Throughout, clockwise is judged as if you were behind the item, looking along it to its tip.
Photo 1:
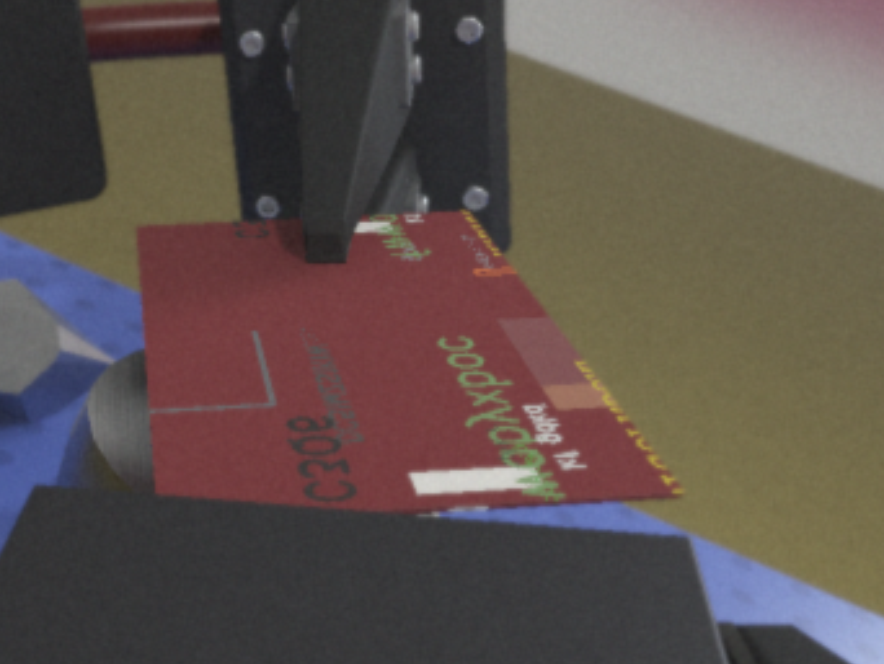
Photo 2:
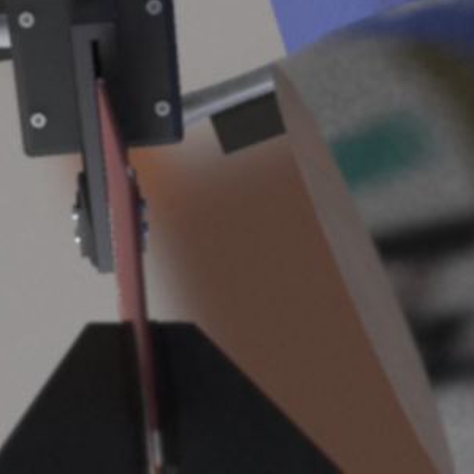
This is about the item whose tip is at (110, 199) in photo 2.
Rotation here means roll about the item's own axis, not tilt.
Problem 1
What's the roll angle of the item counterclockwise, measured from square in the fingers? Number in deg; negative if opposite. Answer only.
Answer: +5
